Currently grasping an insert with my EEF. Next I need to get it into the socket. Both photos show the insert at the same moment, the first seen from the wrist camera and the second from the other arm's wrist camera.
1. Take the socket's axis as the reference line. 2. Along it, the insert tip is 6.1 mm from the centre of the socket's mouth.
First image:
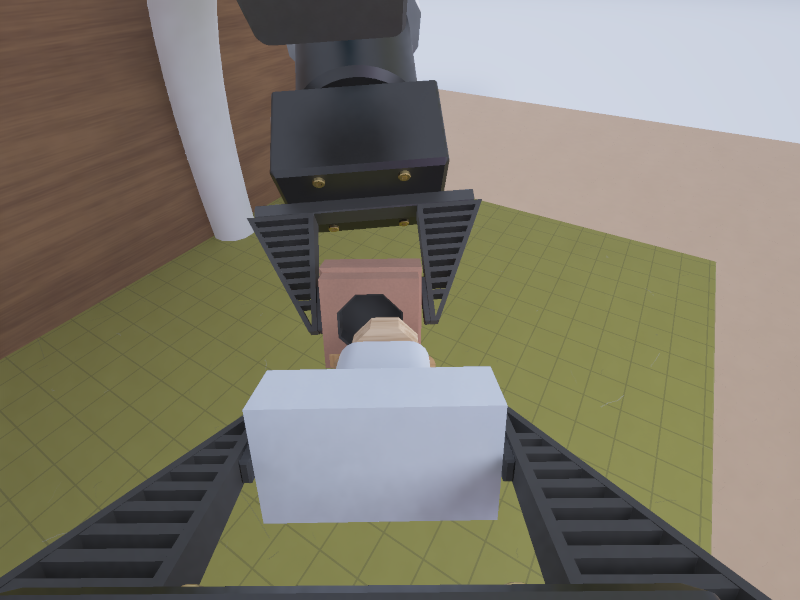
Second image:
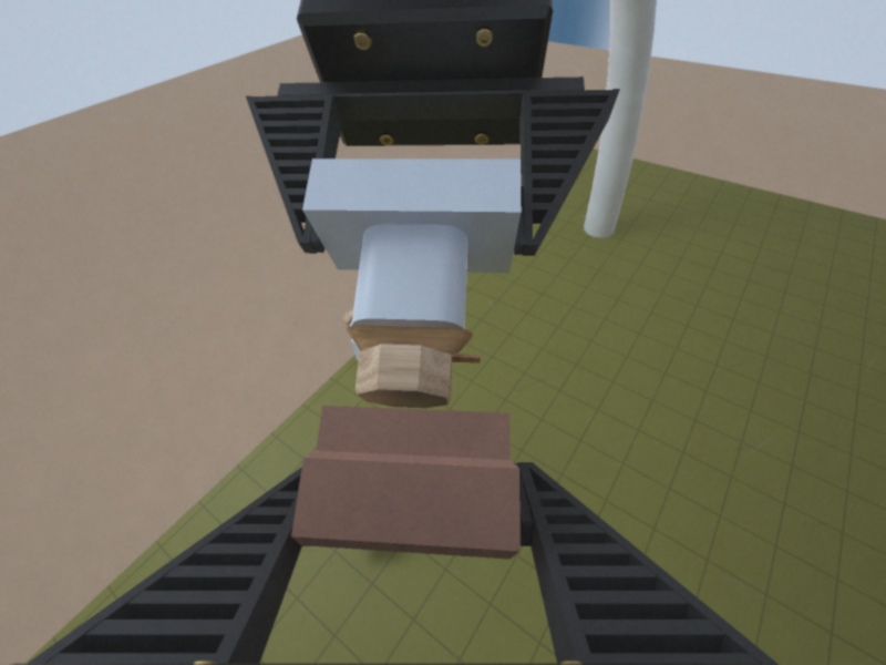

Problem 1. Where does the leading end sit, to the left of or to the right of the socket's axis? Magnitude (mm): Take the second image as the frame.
left, 5 mm
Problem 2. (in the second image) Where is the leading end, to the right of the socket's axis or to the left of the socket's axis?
left
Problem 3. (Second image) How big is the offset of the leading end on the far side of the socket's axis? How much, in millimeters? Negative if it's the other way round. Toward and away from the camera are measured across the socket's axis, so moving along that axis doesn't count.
6
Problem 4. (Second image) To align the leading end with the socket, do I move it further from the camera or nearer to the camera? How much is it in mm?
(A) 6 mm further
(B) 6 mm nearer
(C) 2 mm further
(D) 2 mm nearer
B
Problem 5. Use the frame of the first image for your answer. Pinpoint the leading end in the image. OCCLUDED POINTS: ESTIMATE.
(386, 344)
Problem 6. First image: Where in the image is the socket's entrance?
(370, 325)
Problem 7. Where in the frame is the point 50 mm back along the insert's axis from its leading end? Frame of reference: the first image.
(379, 441)
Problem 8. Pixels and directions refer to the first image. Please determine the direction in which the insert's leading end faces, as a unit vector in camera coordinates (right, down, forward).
[0.00, -0.34, 0.94]
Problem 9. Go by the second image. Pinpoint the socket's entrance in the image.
(424, 423)
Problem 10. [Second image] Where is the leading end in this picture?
(404, 399)
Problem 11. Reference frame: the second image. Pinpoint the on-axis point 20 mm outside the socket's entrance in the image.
(429, 338)
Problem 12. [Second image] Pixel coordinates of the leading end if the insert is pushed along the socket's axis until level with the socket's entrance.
(401, 425)
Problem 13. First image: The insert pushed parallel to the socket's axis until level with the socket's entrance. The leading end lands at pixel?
(386, 337)
